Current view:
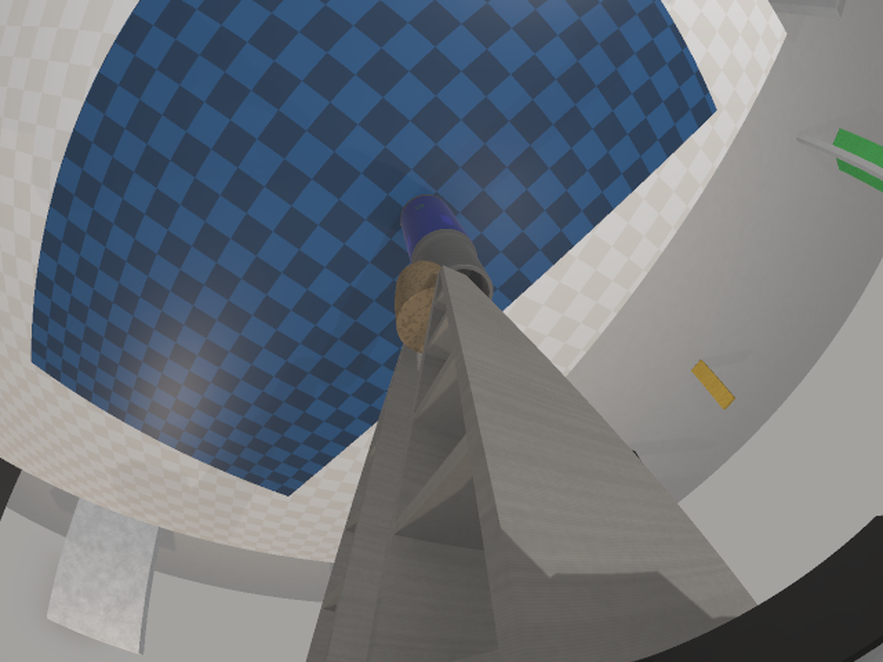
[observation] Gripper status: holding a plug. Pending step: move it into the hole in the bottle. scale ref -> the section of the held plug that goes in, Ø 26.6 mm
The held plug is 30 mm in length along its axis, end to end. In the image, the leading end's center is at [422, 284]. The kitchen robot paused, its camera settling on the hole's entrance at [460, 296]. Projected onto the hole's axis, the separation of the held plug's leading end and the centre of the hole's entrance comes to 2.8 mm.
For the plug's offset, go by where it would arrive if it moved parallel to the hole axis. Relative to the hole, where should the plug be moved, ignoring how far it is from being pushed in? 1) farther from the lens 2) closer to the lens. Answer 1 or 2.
1
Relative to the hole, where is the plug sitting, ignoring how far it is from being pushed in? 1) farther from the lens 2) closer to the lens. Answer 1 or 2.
2
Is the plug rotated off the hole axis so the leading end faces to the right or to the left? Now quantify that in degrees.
Left, 2°
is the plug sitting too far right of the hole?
no
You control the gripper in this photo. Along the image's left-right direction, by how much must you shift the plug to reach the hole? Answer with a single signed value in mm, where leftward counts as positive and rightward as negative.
-14 mm
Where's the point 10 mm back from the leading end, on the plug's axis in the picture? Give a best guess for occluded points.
[426, 296]
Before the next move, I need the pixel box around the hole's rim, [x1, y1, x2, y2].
[430, 269, 489, 321]
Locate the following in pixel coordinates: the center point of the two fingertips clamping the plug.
[433, 309]
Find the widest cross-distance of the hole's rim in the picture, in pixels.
60 px
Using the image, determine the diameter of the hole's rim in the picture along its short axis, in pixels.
50 px
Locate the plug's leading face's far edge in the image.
[430, 305]
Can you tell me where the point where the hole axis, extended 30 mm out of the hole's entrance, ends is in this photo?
[477, 336]
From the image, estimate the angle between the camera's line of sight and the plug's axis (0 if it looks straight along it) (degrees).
28°
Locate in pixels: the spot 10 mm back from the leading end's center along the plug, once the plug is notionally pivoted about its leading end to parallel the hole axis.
[425, 297]
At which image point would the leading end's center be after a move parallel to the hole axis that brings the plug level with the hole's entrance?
[421, 281]
